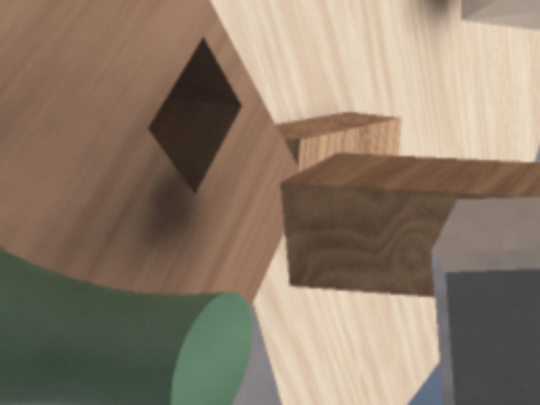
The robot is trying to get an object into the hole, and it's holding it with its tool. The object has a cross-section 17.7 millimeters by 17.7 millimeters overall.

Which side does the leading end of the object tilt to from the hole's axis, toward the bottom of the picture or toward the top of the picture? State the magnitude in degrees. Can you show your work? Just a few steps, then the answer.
Leading end at (314, 216)
20 mm back along its center line: (425, 223)
If it were straight, that would be at (428, 231)
The difference has a component of 8.0 px toward the top of the picture
At about 6.08 px/mm, that's 8.0 / 6.08 = 1.3 mm
Its back end leans asin(1.3 / 20) = 4° that way, so its leading end points toward the bottom of the picture
So: Down, 4°

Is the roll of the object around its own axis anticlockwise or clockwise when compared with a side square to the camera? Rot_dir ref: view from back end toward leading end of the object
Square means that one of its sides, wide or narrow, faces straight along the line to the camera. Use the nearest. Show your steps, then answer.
Across its leading end, its midline runs from (309, 166) to (317, 265)
Square to the camera, that would run from (320, 164) to (307, 269)
So it's rolled about 22° anticlockwise
So: Anticlockwise

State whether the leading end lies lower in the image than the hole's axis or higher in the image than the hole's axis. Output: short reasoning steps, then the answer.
Leading end at (314, 216), hole at (199, 116)
Gap along the axis ≈ 25.4 mm
Pushed straight in, it lands at (171, 198)
Its miss has a component of 84.9 px toward the bottom of the picture
Scale that way ≈ 5.79 px/mm
Offset = 84.9 / 5.79 = 14.7 mm
So: Lower

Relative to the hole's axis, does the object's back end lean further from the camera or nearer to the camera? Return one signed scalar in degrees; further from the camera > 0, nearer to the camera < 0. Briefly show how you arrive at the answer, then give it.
Leading end at (314, 216)
20 mm back along its center line: (425, 223)
If it were straight, that would be at (428, 231)
The difference has a component of 3.8 px nearer to the camera
At about 1.81 px/mm, that's 3.8 / 1.81 = 2.1 mm
Its back end leans asin(2.1 / 20) = 6° that way, so its leading end points further from the camera
So: -6

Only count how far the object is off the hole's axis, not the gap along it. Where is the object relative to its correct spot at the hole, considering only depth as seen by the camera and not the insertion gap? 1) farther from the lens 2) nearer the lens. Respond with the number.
2

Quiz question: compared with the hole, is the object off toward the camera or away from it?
Toward it
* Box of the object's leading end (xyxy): [280, 152, 343, 286]
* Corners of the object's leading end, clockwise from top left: (280, 182), (336, 152), (343, 246), (289, 286)
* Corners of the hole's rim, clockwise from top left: (203, 35), (242, 106), (195, 195), (147, 128)
